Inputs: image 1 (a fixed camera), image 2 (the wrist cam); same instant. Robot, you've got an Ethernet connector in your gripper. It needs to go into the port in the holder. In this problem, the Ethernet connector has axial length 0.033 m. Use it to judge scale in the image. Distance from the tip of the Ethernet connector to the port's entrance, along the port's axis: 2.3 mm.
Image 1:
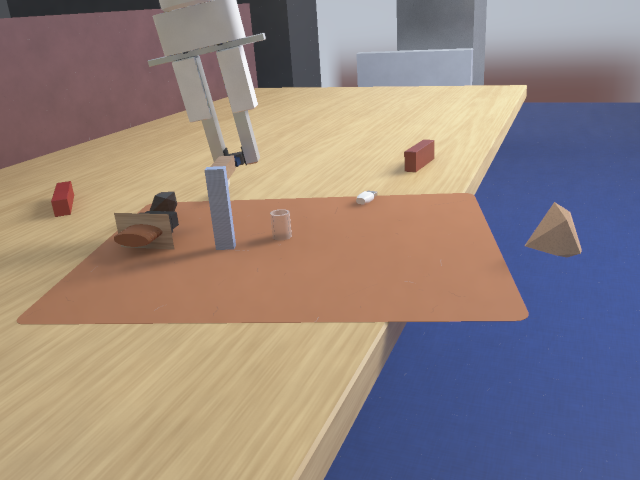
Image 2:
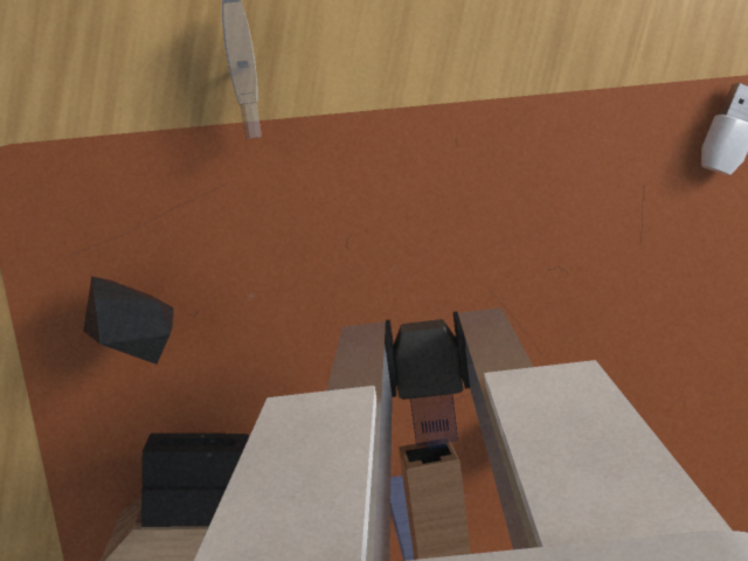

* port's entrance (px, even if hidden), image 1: (227, 162)
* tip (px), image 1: (231, 164)
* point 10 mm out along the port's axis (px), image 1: (229, 160)
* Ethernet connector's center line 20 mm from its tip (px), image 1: (235, 159)
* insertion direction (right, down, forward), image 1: [-0.06, 0.38, -0.92]
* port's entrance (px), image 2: (428, 452)
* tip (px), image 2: (436, 438)
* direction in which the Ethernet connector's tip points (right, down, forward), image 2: [0.13, 0.97, 0.22]
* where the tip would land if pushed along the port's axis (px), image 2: (437, 446)
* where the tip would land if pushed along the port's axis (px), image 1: (231, 165)

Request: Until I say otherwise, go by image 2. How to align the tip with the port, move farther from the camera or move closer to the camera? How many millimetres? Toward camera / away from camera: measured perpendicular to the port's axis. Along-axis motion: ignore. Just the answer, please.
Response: 3.2 mm closer

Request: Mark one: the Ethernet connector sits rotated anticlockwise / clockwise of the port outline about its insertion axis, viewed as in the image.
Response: clockwise
